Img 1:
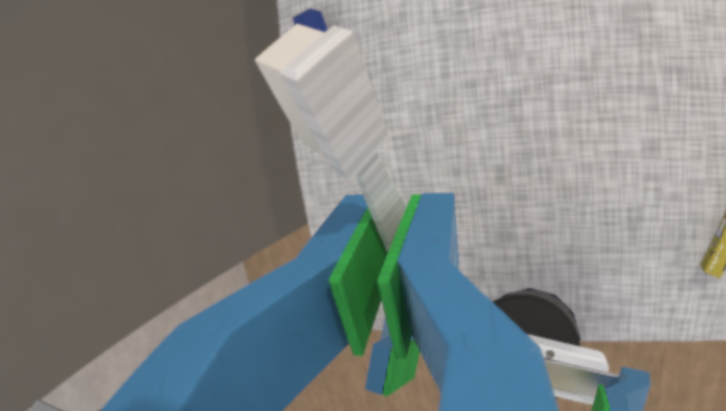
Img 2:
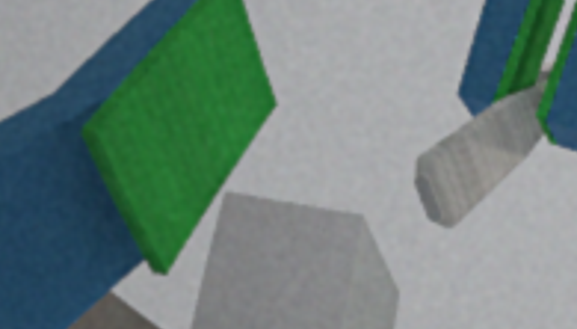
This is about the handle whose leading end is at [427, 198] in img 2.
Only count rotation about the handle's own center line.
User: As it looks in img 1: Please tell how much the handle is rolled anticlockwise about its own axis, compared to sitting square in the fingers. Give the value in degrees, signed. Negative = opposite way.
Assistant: -32
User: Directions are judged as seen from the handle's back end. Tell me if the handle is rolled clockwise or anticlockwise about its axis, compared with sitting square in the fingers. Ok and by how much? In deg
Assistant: 32° clockwise
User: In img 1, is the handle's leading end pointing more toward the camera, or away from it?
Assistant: away
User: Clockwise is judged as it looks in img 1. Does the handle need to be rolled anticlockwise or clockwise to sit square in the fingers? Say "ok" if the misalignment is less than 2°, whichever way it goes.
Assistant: anticlockwise
